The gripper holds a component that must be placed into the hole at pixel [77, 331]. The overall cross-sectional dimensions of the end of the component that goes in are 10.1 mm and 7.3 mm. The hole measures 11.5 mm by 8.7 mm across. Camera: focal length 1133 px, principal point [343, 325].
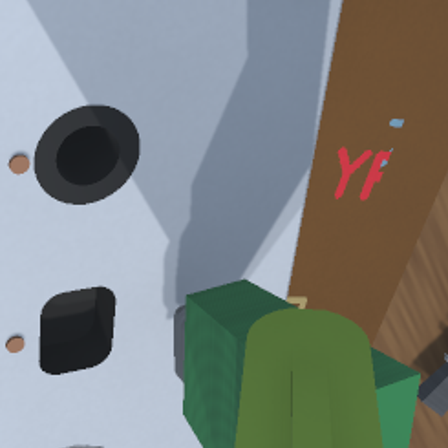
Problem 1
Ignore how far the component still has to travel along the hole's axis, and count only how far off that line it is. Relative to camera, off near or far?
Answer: Far

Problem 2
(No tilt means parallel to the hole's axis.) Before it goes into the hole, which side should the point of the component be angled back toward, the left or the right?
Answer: It should be angled back toward the right.

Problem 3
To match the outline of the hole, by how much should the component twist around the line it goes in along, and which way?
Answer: Clockwise, 3.2°.

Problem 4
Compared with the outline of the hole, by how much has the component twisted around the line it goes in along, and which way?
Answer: Anticlockwise, 3.2°.

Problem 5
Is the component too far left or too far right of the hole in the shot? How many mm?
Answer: Right, 11 mm

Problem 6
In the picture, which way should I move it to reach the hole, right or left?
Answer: left
